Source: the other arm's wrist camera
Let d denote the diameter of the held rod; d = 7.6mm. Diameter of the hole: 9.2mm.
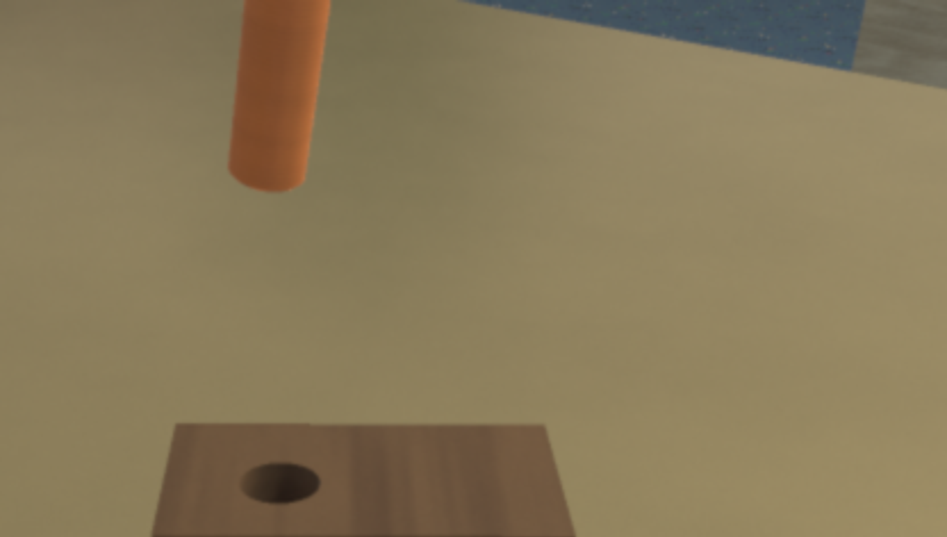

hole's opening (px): (279, 482)
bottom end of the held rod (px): (266, 174)
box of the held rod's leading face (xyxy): [227, 155, 304, 194]
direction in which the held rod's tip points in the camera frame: [-0.16, 0.72, 0.68]
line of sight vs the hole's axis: 60°
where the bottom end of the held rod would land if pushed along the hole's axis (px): (274, 481)

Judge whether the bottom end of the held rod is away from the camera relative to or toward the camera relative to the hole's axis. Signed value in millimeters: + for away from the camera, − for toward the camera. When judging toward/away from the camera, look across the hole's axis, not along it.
0

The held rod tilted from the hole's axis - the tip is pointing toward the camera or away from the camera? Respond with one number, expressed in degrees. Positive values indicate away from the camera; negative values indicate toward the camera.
+11

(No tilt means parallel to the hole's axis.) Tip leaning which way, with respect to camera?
Away from the camera.

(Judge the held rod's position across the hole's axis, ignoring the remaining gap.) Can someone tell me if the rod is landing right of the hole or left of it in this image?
It's landing left of it.

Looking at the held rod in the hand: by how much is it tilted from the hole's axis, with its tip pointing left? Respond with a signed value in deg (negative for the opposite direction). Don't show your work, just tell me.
+8

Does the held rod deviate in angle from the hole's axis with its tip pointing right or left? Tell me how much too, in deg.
left, 8°
